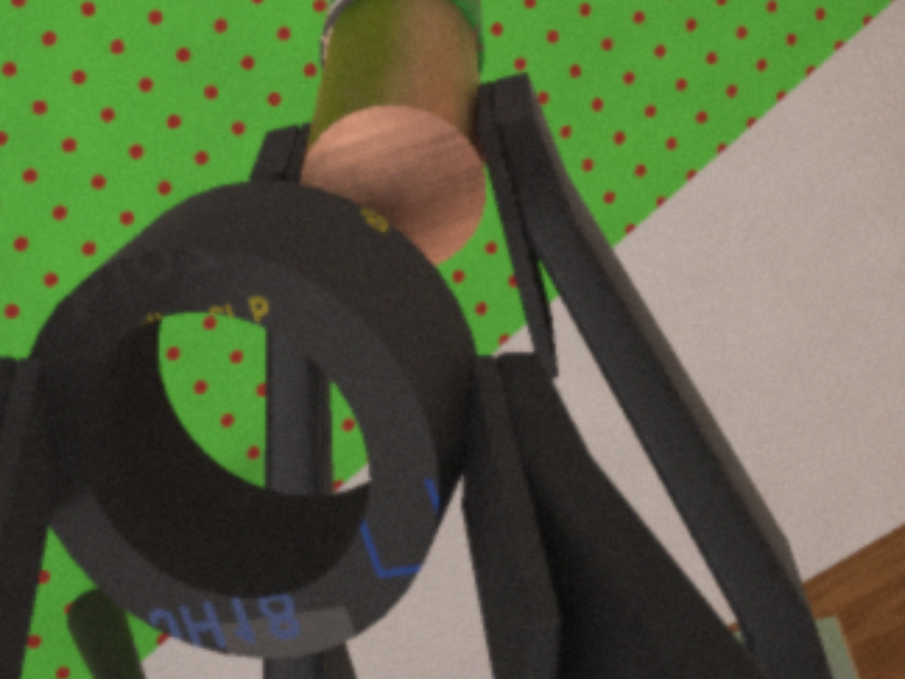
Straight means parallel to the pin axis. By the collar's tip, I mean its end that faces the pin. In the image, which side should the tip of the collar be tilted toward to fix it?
Left
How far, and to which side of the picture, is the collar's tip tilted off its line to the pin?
14° to the right
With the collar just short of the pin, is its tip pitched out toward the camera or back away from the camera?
Back away from the camera
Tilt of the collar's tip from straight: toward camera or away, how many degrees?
Away, 4°
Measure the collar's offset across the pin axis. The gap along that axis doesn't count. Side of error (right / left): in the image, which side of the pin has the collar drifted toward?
Left
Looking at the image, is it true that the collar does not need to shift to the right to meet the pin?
No
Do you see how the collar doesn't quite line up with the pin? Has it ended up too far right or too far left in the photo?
It's ended up too far left.
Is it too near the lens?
No
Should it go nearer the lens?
Yes
